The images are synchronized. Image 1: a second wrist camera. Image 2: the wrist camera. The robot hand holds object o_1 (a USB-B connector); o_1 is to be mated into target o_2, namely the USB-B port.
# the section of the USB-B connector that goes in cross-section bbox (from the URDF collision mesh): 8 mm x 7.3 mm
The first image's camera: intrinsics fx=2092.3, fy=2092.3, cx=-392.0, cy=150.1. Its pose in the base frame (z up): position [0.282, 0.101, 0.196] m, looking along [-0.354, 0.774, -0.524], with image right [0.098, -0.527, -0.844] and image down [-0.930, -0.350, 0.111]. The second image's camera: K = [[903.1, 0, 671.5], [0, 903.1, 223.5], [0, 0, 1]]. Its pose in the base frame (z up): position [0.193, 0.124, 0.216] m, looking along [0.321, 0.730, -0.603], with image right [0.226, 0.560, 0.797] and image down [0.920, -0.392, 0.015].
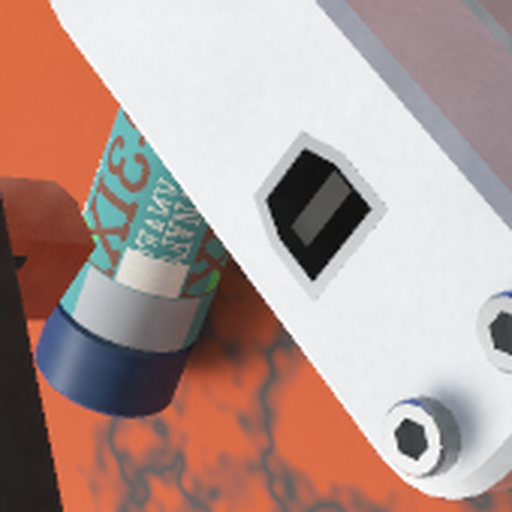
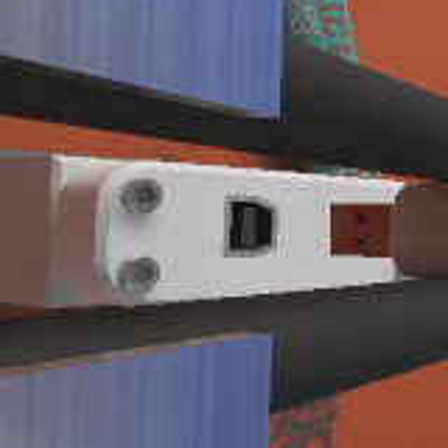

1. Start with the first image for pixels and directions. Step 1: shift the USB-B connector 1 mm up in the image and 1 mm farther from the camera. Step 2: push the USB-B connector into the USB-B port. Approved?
Not yet. Swing the USB-B connector's rear end 9° down in the image and 9° closer to the camera, pivoting on its leading end. Then make that move, and push it straight in.
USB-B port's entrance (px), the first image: [313, 209]
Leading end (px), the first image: [57, 245]
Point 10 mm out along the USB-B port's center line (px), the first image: [218, 219]
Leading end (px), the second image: [345, 230]
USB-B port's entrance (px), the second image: [251, 226]
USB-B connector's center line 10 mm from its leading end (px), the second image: [399, 230]
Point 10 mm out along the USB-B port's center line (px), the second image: [287, 227]
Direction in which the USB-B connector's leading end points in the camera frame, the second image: [-0.94, 0.00, 0.34]
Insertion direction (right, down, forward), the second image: [-0.84, -0.02, 0.54]
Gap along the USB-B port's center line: 26 mm
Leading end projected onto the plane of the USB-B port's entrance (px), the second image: [246, 226]
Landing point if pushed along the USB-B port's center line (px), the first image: [321, 218]
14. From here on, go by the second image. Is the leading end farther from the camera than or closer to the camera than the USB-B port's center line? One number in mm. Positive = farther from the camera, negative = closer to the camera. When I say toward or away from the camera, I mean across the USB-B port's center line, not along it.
-1
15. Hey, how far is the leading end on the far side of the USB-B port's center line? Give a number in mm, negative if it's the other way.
-1
